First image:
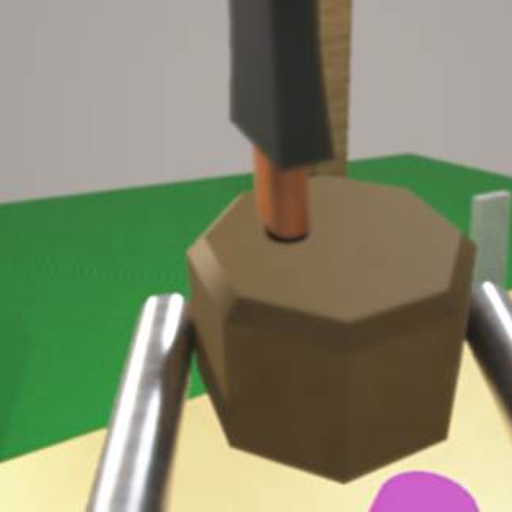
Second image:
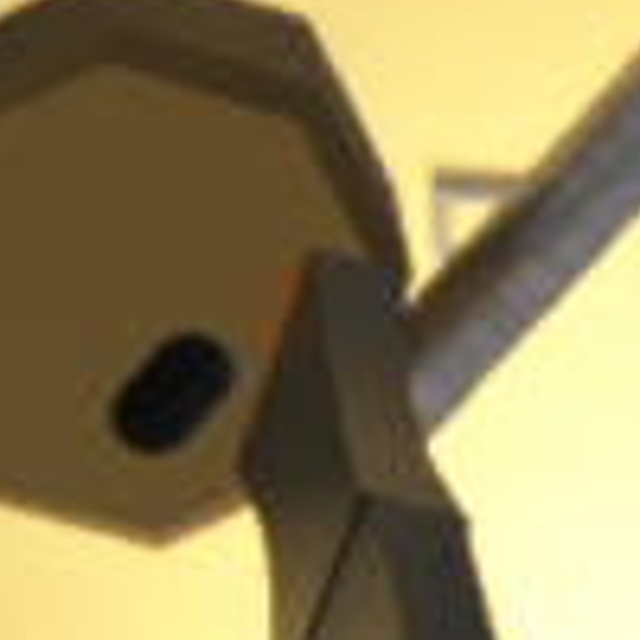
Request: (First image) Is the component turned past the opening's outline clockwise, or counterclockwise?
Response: counterclockwise
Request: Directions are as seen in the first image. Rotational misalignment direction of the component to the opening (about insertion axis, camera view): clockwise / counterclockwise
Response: counterclockwise
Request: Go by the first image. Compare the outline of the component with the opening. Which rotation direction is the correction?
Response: Clockwise
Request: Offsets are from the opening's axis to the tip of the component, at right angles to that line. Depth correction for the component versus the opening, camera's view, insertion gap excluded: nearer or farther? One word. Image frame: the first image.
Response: farther
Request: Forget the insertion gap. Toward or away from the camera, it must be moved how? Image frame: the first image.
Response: Away from the camera
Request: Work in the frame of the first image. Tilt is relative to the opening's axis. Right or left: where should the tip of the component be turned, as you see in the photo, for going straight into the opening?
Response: left
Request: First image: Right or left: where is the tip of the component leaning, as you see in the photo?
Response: right
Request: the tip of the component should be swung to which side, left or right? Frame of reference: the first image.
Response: left
